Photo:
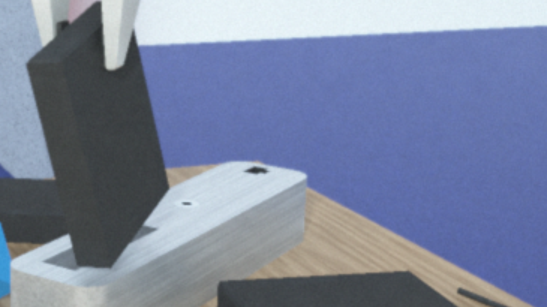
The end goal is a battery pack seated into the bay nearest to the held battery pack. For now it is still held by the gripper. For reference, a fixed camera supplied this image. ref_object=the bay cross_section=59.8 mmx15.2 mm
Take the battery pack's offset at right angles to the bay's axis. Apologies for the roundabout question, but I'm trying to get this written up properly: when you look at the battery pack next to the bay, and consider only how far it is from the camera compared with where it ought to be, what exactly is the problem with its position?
It's too close to the camera
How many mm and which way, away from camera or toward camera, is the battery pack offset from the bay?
6 mm toward the camera.
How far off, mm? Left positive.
-9 mm
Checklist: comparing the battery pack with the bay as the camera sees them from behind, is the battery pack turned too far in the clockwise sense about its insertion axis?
No
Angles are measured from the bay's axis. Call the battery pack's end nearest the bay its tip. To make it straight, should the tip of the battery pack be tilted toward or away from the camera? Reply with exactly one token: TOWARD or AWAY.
TOWARD
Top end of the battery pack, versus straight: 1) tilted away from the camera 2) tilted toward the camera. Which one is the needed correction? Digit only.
1
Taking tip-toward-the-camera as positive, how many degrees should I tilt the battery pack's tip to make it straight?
9 degrees
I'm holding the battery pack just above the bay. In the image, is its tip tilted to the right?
Yes
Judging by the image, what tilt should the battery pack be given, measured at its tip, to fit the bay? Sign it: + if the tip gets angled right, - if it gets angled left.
-13°
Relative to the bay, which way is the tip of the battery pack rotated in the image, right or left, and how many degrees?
Right, 13 degrees
